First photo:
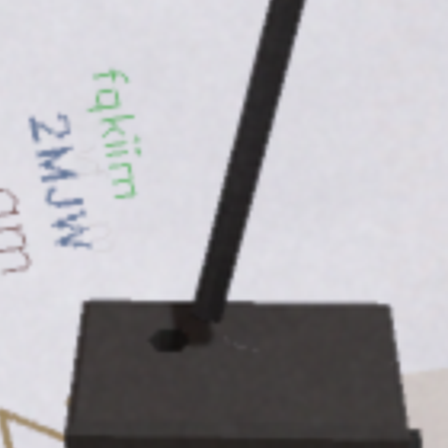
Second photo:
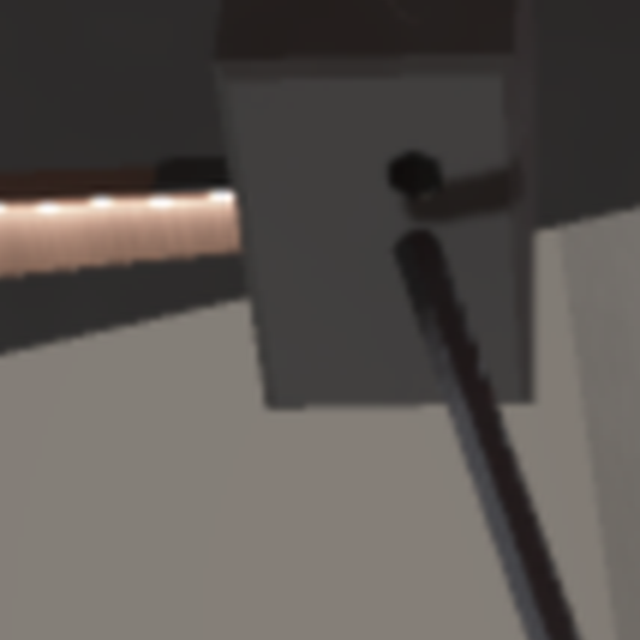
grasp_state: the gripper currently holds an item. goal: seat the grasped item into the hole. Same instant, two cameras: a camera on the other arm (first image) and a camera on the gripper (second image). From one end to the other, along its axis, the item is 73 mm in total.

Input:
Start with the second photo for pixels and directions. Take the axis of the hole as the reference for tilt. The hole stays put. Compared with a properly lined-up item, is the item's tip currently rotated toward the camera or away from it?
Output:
The tip is rotated 12° toward the camera.
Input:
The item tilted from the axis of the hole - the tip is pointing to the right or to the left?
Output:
Left
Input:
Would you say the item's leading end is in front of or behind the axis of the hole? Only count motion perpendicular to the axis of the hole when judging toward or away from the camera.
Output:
Behind
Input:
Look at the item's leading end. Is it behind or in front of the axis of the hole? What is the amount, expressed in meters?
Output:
Behind, 0.0035 m
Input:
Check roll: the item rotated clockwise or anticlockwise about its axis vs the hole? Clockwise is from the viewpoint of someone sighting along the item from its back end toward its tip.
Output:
Anticlockwise
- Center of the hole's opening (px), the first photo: (169, 339)
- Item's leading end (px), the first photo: (206, 316)
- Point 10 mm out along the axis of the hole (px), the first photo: (168, 253)
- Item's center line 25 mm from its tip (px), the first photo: (272, 58)
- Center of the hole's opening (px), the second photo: (415, 175)
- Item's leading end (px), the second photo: (415, 242)
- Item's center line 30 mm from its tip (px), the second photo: (538, 595)
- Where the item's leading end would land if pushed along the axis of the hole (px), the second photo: (416, 216)
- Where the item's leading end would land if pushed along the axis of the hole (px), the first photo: (205, 341)
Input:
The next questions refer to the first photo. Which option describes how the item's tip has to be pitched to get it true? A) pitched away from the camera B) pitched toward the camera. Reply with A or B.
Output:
A
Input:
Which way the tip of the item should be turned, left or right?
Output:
It should be turned to the right.
